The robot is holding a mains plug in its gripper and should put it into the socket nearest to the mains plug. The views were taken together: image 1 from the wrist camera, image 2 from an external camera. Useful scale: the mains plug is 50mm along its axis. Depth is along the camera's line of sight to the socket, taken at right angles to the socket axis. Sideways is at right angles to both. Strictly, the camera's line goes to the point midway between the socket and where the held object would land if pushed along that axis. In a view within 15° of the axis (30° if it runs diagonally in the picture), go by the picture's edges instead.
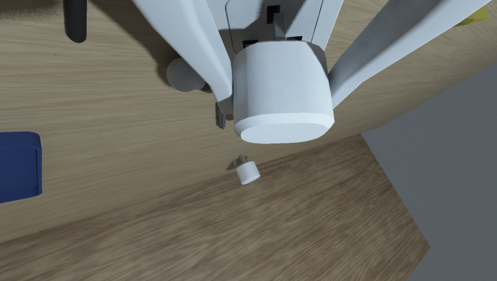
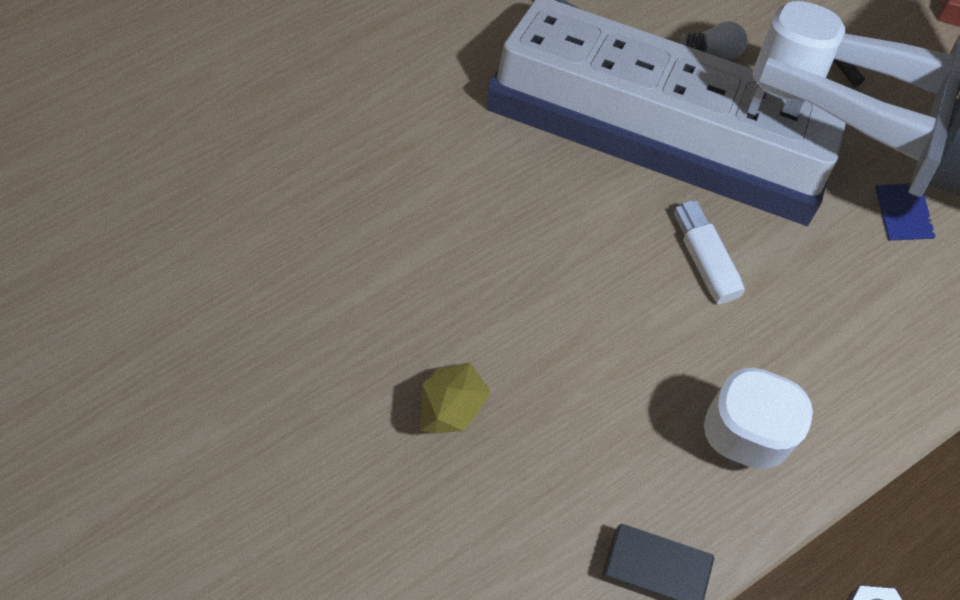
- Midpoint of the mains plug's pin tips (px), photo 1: x=275, y=32
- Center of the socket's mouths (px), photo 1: x=272, y=28
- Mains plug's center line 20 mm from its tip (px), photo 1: x=278, y=70
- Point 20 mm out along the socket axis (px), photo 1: x=275, y=65
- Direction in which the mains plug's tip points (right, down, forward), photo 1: [-0.03, -0.97, 0.25]
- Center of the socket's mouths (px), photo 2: x=774, y=110
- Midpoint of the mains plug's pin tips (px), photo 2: x=776, y=107
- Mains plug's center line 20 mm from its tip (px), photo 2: x=789, y=73
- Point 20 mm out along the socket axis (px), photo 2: x=789, y=77
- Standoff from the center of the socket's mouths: 2.4 mm
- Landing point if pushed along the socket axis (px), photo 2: x=774, y=111
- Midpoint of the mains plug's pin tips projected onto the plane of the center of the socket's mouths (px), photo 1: x=275, y=27
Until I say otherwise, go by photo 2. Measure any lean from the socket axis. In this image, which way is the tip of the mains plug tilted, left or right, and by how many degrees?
Right, 2 degrees
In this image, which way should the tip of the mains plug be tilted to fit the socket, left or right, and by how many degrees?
Left, 2 degrees
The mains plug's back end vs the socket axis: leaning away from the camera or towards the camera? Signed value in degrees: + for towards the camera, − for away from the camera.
-1
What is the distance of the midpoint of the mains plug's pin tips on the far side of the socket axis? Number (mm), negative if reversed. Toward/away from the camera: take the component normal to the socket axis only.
-1.1
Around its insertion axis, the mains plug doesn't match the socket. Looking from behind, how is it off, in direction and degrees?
Clockwise by 4°
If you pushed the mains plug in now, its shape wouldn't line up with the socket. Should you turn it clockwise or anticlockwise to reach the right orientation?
Turn it anticlockwise.
